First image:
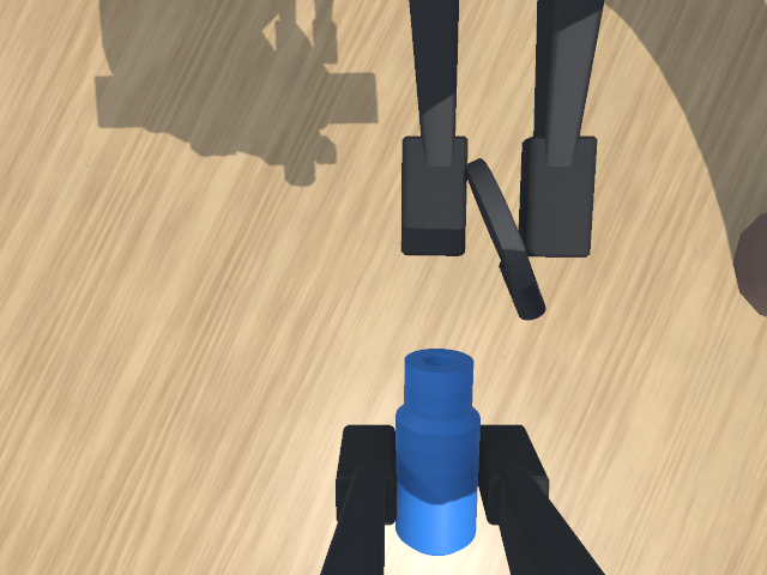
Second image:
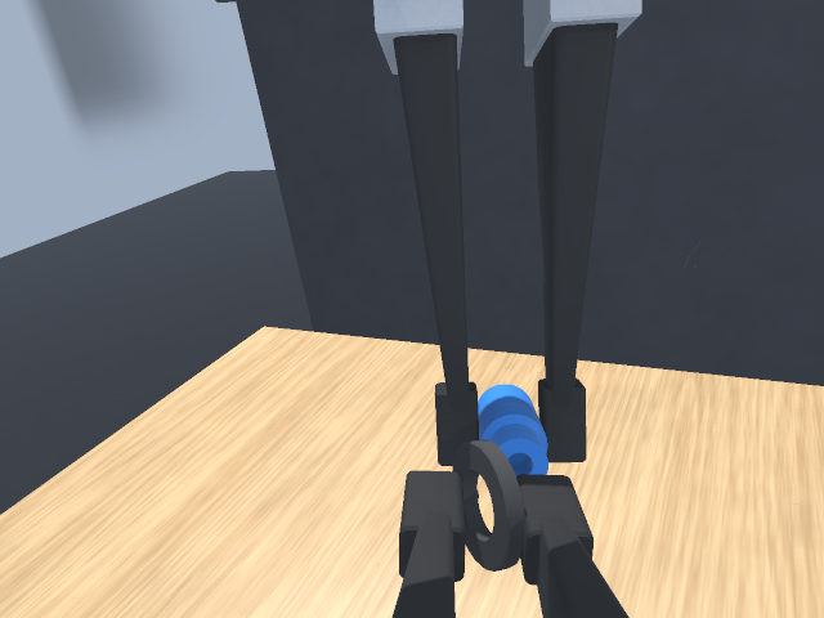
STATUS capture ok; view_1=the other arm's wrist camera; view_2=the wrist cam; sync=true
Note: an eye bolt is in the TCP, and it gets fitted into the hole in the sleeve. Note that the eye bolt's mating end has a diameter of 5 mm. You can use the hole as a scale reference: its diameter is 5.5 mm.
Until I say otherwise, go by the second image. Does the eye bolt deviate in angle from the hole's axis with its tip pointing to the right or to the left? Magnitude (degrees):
Left, 26°

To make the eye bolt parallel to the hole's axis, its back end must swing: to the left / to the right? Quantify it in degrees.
Left, 26°

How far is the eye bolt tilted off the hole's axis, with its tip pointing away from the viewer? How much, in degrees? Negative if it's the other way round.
+14
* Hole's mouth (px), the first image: (438, 359)
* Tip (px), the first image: (532, 311)
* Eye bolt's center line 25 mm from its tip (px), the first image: (483, 185)
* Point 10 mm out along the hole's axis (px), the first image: (440, 304)
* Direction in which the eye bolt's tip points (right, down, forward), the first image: [0.41, 0.80, 0.45]
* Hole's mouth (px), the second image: (519, 465)
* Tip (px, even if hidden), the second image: (443, 487)
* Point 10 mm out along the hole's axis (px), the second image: (525, 487)
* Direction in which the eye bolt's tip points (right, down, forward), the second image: [-0.36, 0.12, 0.93]
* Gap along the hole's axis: 8.7 mm
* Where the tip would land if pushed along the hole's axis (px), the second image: (443, 468)
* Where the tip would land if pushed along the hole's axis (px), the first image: (529, 359)

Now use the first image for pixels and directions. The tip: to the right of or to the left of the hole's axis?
Right

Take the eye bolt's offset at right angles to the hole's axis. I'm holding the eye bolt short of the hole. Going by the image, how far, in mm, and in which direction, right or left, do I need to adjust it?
15.7 mm, left

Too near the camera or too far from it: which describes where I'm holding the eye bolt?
Too far from it.

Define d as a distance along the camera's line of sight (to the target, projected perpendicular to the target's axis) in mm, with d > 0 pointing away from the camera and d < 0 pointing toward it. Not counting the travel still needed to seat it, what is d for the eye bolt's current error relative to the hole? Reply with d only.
2.9
